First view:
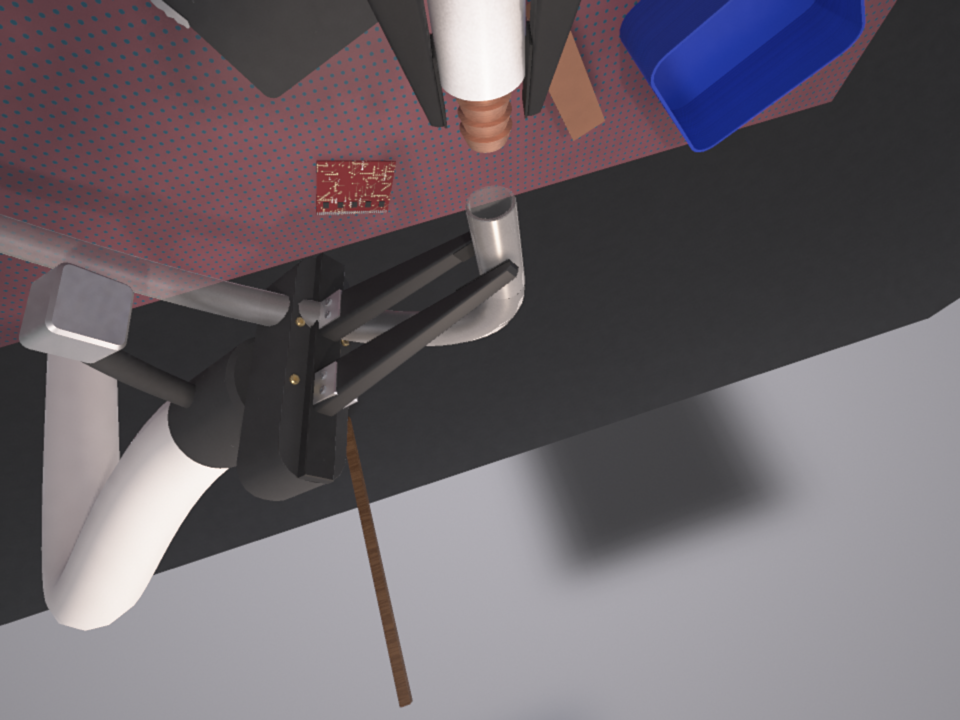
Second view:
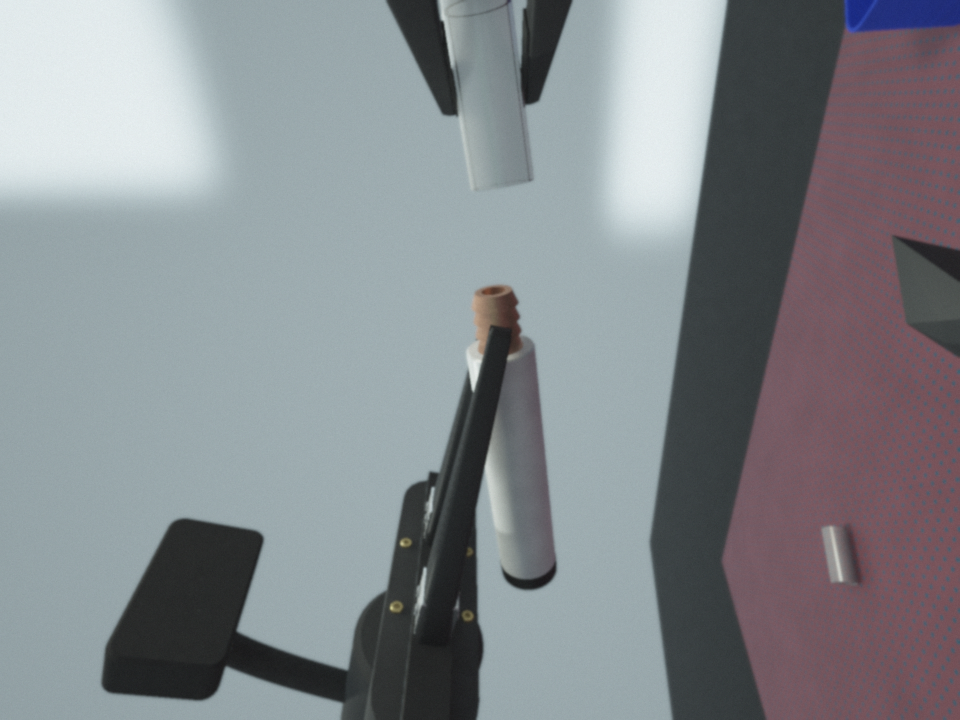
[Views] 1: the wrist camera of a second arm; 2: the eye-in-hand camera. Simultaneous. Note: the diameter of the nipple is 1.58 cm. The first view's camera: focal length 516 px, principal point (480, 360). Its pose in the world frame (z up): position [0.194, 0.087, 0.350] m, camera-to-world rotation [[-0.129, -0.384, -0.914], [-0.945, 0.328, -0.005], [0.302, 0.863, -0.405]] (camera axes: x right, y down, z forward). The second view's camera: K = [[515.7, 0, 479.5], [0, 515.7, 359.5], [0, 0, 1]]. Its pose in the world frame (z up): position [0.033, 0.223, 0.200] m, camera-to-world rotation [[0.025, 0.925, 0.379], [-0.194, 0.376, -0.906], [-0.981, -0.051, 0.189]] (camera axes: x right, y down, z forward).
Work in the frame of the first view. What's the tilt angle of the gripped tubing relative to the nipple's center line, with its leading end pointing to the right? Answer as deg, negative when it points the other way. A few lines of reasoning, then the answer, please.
Leading end at (490, 202)
30 mm back along its center line: (499, 258)
If it were straight, that would be at (494, 257)
The difference has a component of 4.8 px to the right
At about 2.41 px/mm, that's 4.8 / 2.41 = 2.0 mm
Its tail end leans asin(2.0 / 30) = 4° that way, so its leading end points to the left
Answer: -4
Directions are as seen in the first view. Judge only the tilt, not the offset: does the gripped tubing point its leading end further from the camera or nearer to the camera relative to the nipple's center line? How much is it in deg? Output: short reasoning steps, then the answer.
Leading end at (490, 202)
30 mm back along its center line: (499, 258)
If it were straight, that would be at (494, 257)
The difference has a component of 1.6 px nearer to the camera
At about 1.86 px/mm, that's 1.6 / 1.86 = 0.9 mm
Its tail end leans asin(0.9 / 30) = 2° that way, so its leading end points further from the camera
Answer: 2° further
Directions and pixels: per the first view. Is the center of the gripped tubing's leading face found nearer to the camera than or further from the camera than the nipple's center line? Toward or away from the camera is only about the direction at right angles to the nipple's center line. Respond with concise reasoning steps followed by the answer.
The first view: leading end at (490, 202), nipple at (486, 139)
The second view: leading end at (502, 185), nipple at (493, 290)
Let g be the gap along the axis, d the offset away from the first view's camera, and s the offset to the right in the first view
s ≈ -0.5 mm
In the first view it looks 21.4 mm out along the axis: 0.8 g - 0.61 d = 21.4
In the second view it looks 6.9 mm across the axis (right is positive): 1.0 d - 0.04 s = 6.9
Solving: g = 32.0 mm, d = 6.9 mm
Answer: Further
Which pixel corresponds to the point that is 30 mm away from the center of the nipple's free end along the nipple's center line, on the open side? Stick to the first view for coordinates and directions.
(492, 212)
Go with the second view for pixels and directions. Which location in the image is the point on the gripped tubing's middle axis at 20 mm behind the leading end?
(492, 111)
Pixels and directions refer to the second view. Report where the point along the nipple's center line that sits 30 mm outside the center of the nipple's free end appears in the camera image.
(480, 195)
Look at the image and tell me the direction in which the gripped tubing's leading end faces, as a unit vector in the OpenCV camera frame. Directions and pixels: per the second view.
[0.17, 0.91, 0.37]
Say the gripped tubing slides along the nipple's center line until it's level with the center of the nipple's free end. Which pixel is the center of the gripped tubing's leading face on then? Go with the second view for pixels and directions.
(514, 288)
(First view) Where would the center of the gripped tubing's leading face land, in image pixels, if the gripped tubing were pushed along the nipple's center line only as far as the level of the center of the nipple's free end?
(484, 124)
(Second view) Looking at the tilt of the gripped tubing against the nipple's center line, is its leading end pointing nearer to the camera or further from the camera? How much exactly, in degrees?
4° nearer
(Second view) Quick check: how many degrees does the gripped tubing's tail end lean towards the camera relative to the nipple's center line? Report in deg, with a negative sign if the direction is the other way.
-4
